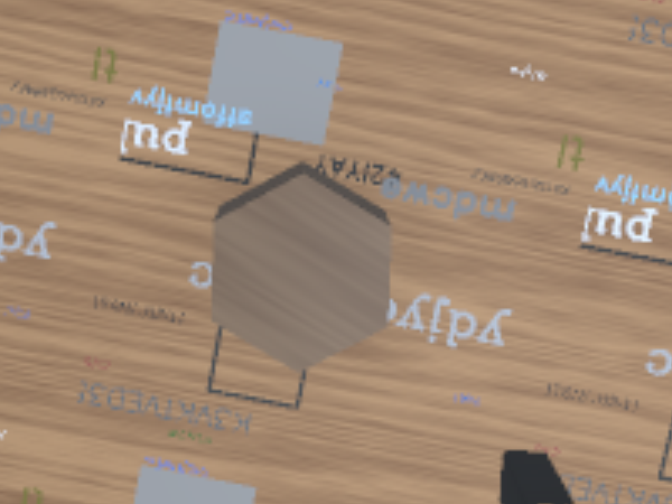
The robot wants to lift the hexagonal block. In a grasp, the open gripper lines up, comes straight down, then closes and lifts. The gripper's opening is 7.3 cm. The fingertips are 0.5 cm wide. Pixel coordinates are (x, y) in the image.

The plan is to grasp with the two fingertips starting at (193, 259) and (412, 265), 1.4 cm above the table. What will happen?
It's held firmly, and lifts cleanly.
